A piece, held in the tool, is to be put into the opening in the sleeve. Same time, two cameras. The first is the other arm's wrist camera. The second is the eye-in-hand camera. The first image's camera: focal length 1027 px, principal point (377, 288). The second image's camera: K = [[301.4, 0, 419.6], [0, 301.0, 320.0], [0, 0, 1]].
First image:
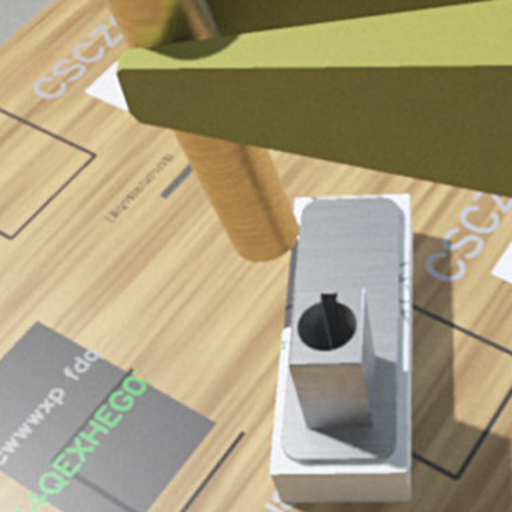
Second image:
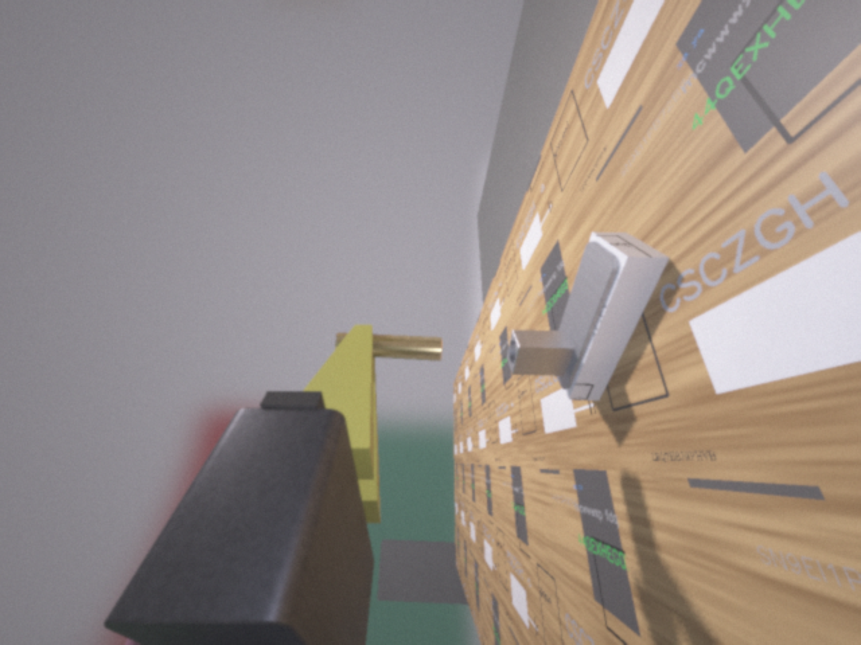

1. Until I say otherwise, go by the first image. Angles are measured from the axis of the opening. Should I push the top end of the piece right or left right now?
Right

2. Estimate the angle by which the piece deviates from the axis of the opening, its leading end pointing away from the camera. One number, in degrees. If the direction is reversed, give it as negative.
1

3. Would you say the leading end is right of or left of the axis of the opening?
left

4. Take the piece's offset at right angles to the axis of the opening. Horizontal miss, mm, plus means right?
-8 mm

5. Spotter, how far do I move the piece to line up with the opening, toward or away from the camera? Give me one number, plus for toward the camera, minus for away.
-3 mm

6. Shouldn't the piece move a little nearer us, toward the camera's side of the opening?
No
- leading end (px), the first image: (265, 233)
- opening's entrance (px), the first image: (327, 325)
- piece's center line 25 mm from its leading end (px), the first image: (226, 150)
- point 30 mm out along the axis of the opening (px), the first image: (309, 245)
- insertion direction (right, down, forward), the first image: [0.08, 0.58, 0.81]
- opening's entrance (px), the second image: (512, 352)
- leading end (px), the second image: (441, 350)
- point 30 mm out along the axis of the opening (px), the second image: (460, 350)
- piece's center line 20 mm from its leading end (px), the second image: (409, 348)
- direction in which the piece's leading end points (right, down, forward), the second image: [0.99, 0.04, -0.13]
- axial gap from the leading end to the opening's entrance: 41 mm
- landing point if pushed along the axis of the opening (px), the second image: (508, 351)
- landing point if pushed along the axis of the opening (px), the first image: (296, 346)

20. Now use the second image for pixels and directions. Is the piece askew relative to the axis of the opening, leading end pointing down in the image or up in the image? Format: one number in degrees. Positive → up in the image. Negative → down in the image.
-1

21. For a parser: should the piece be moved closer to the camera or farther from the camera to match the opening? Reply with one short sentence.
It should be moved closer to the camera.

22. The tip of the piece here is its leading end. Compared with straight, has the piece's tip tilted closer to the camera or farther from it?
Closer to the camera.

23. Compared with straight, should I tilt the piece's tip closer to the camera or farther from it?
Farther from the camera.
